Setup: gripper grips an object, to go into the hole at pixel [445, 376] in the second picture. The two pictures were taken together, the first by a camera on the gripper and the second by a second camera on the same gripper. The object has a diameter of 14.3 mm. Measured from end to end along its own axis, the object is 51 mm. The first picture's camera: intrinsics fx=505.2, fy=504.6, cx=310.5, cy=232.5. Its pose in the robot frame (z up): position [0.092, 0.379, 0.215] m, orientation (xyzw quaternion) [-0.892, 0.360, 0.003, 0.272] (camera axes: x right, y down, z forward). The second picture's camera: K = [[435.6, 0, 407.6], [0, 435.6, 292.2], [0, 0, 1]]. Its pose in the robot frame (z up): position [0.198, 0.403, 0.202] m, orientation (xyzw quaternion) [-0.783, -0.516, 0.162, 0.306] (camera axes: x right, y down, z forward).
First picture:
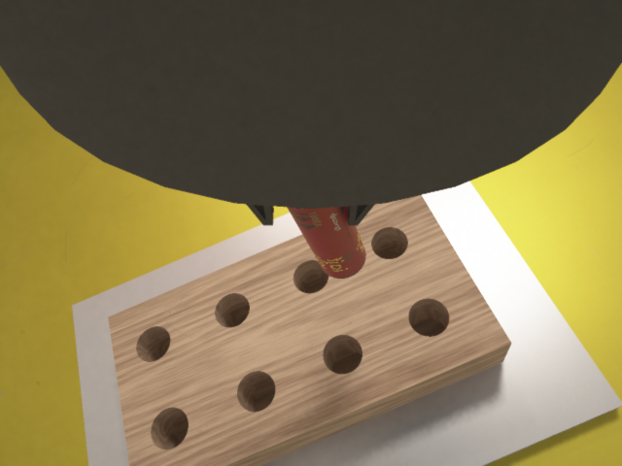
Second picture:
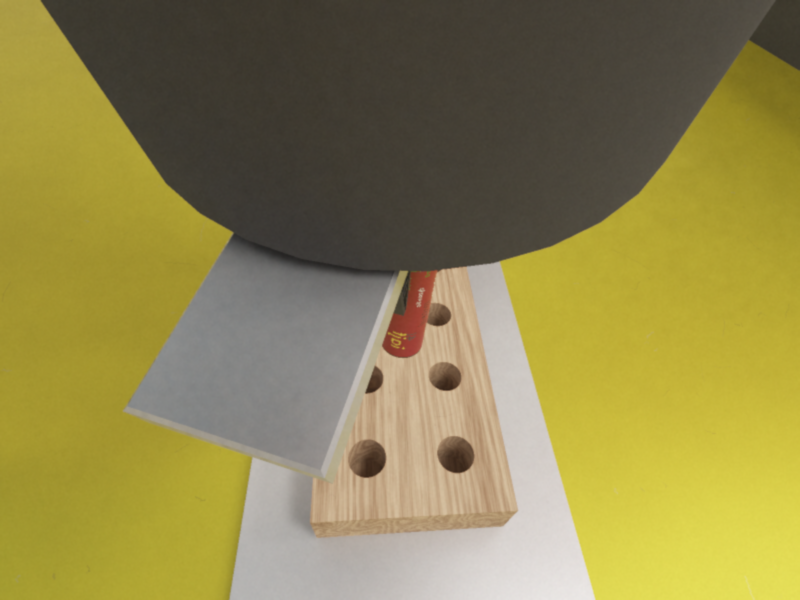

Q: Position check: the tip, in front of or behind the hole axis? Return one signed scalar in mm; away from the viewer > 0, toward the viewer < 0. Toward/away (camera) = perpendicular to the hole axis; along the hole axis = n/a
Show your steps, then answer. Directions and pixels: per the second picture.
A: The second picture: tip at (401, 341), hole at (445, 376)
The first picture: tip at (343, 257), hole at (310, 276)
Let g be the gap along the axis, d the offset away from the second picture's camera, and s the offset to the right in the second picture
s ≈ -18.8 mm
In the second picture it looks 7.3 mm out along the axis: 0.51 g + 0.86 d + 0.08 s = 7.3
In the first picture it looks 11.3 mm across the axis (right is positive): -0.95 d + 0.3 s = 11.3
Solving: g = 47.3 mm, d = -17.8 mm
So: -17.8

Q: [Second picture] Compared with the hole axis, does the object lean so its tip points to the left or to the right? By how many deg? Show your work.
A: Tip at (401, 341)
30 mm back along its center line: (410, 278)
If it were straight, that would be at (406, 283)
The difference has a component of 2.8 px to the right
At about 3.43 px/mm, that's 2.8 / 3.43 = 0.8 mm
Its top leans asin(0.8 / 30) = 2° that way, so its tip points to the left
So: 2° left

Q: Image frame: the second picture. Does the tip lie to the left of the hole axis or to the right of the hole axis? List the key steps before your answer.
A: Tip at (401, 341), hole at (445, 376)
Gap along the axis ≈ 47.2 mm
Pushed straight in, it lands at (395, 404)
Its miss has a component of 43.4 px to the left
Scale that way ≈ 2.3 px/mm
Offset = 43.4 / 2.3 = 18.9 mm
So: Left

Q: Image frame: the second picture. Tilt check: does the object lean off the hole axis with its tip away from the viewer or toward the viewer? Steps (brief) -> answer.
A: If it were straight, the object would be seen about 34° from end-on
It's seen about 38° from end-on
Its top leans 38 - 34 = 4° away from the viewer, so its tip points toward the viewer
So: Toward
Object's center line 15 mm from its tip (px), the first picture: (331, 233)
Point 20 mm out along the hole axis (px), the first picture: (300, 254)
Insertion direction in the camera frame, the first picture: [0.20, 0.48, 0.85]
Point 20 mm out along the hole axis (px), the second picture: (451, 351)
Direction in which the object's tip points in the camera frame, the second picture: [-0.10, 0.69, 0.71]
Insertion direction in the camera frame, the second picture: [-0.06, 0.65, 0.76]
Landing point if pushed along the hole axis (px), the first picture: (361, 312)

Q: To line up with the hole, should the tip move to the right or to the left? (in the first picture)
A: Left

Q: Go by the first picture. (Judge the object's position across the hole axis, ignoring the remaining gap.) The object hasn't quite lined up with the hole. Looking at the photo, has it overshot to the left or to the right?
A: It has overshot to the right.
